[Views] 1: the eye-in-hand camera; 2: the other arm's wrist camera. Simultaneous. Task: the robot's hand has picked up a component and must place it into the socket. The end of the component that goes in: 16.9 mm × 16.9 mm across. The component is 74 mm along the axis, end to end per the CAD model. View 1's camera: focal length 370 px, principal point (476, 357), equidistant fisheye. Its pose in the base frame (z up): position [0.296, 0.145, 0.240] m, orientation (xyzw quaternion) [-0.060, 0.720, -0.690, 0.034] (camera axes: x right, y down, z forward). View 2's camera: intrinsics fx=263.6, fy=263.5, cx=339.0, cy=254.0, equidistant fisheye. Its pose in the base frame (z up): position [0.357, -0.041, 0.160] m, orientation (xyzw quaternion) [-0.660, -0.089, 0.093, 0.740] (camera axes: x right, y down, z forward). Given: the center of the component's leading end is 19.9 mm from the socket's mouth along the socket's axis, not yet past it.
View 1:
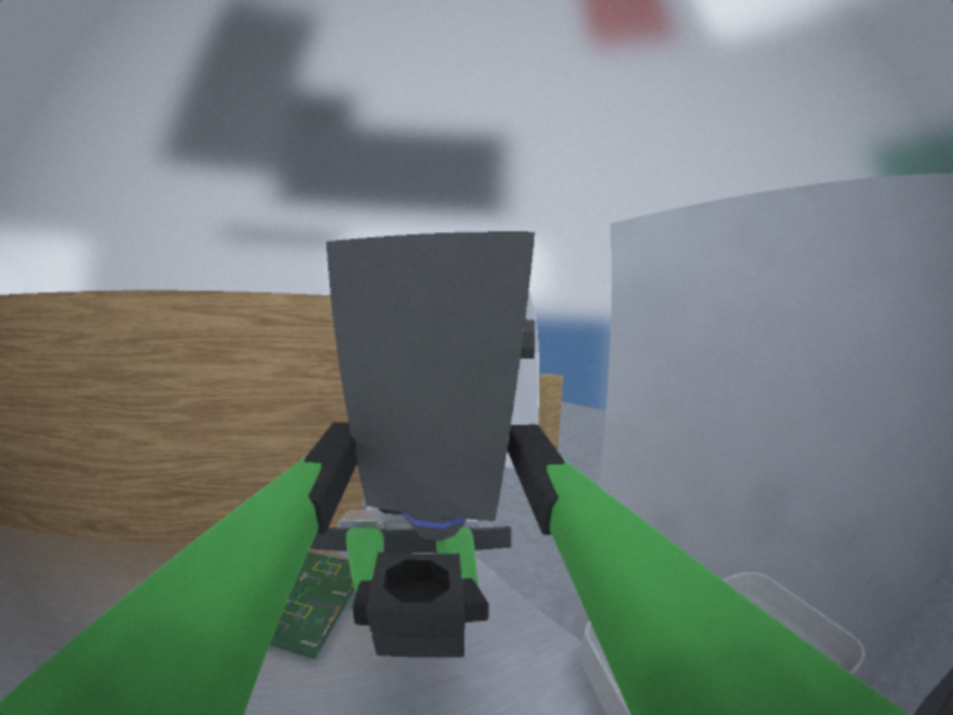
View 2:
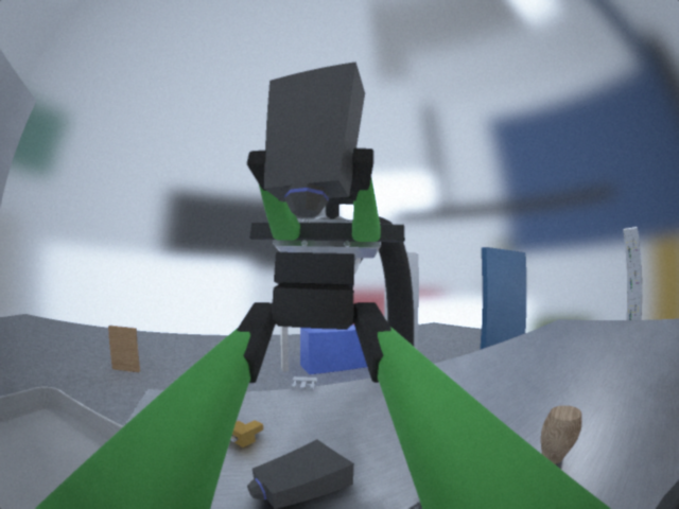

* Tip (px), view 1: (437, 529)
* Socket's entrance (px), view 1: (416, 579)
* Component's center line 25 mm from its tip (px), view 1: (435, 445)
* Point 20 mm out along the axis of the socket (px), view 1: (413, 528)
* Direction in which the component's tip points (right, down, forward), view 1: [-0.01, 0.99, 0.10]
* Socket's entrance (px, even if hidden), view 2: (318, 260)
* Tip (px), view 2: (305, 213)
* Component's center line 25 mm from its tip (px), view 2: (309, 160)
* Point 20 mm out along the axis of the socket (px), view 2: (321, 213)
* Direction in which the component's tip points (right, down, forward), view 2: [-0.04, 0.98, -0.17]
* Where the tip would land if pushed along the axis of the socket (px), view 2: (302, 260)
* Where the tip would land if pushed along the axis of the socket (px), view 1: (438, 580)
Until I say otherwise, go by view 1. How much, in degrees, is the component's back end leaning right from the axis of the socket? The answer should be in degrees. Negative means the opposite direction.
0
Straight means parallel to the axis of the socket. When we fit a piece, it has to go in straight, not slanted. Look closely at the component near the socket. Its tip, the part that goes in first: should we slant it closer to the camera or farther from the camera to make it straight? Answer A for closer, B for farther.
B
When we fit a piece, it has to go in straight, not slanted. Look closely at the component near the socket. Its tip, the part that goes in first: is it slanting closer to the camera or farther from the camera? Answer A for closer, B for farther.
A
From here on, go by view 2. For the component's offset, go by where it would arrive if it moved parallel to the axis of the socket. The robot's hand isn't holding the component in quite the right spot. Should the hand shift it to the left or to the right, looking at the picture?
It should shift it to the right.
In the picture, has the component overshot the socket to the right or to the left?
It has overshot to the left.
